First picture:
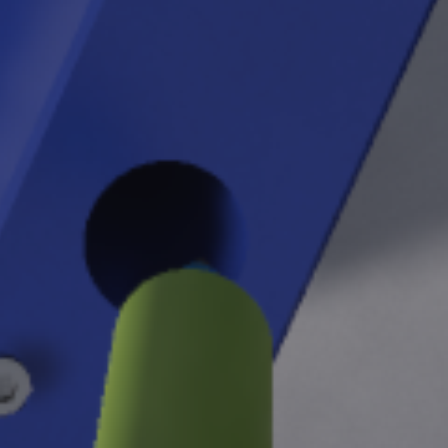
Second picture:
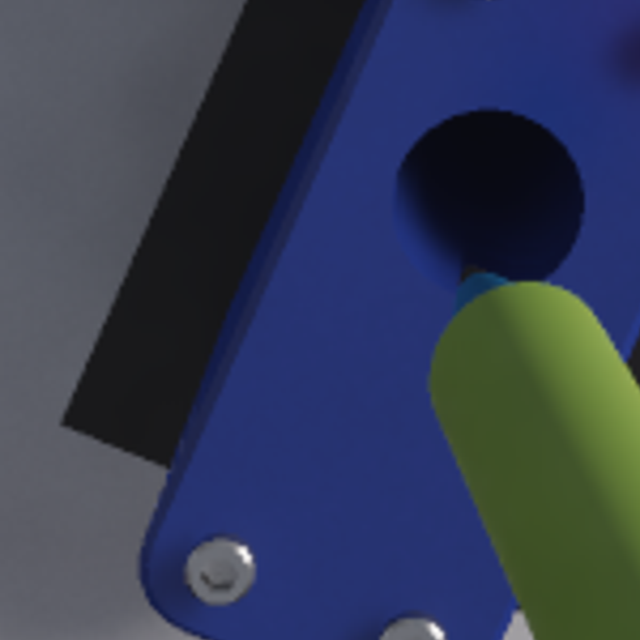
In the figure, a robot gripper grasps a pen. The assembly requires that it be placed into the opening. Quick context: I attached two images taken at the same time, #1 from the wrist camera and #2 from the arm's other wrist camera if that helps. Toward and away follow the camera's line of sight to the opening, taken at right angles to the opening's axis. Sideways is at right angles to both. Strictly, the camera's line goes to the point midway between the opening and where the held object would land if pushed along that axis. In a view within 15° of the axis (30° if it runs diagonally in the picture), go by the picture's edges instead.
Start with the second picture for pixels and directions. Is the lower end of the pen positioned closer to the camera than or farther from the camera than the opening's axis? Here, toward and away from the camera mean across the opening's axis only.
farther

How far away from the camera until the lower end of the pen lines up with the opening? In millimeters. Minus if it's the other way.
-1
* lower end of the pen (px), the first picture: (200, 266)
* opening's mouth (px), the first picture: (165, 242)
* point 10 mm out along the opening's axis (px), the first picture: (192, 287)
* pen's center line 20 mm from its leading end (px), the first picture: (191, 366)
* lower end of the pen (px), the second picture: (469, 274)
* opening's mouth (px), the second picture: (488, 204)
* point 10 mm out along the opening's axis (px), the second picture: (479, 256)
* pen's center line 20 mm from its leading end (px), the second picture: (531, 395)
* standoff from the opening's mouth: 9 mm
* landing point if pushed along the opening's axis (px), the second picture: (477, 224)
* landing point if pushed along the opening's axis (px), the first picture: (174, 224)

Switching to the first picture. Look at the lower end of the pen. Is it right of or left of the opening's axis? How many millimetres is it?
1 mm right
